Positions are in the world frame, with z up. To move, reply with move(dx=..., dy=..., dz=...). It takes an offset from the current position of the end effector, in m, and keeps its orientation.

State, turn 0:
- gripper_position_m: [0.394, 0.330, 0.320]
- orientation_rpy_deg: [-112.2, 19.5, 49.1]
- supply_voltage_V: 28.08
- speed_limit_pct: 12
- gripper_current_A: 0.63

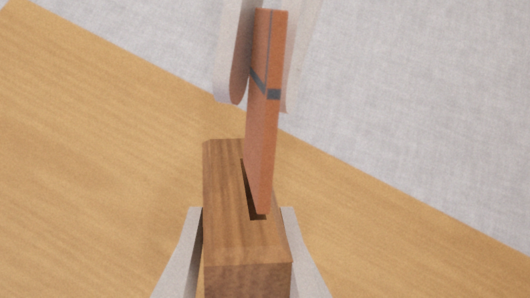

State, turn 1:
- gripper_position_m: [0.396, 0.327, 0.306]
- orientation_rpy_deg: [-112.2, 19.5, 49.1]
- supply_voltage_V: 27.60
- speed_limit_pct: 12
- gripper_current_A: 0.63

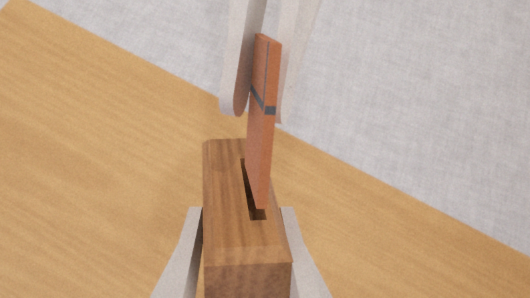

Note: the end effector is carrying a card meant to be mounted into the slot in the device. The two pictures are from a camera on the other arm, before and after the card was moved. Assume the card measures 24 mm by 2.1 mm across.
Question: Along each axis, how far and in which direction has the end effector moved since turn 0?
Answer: [0.002, -0.003, -0.014]
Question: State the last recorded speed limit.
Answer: 12%
